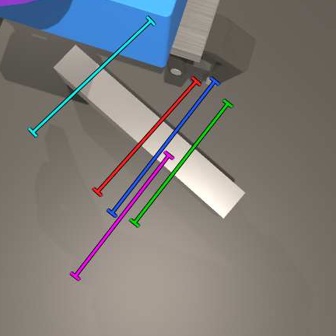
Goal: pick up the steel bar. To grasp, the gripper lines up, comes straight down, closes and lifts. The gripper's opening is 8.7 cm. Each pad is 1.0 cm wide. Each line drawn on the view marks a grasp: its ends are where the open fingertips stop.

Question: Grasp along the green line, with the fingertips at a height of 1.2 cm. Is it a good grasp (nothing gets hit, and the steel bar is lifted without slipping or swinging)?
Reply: Yes
